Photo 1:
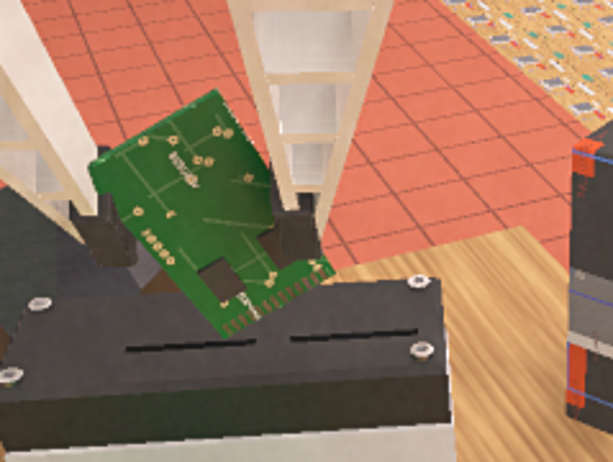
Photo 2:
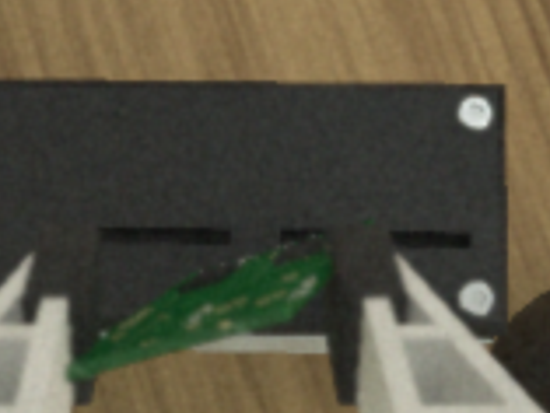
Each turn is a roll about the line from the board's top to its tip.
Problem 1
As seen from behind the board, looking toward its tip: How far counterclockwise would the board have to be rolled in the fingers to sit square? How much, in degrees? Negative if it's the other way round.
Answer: -20
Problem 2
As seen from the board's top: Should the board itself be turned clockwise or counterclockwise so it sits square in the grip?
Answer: Clockwise
